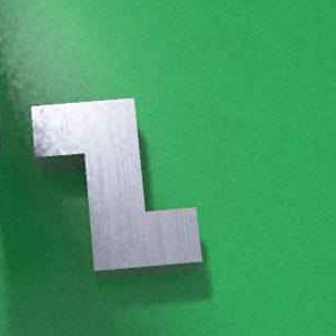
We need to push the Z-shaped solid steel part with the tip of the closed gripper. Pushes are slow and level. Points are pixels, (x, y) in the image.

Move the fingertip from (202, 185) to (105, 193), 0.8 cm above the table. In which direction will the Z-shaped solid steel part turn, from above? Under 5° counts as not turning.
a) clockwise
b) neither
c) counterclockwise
b
